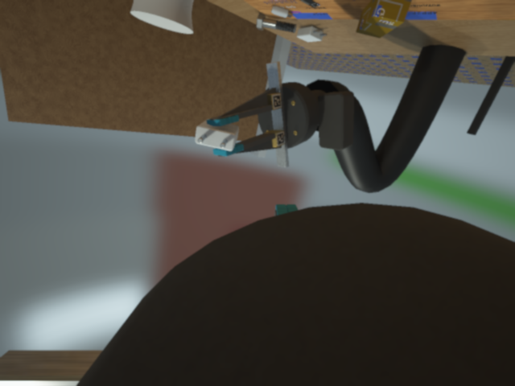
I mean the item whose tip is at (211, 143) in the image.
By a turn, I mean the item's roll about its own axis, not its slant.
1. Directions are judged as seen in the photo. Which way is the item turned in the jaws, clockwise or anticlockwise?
clockwise
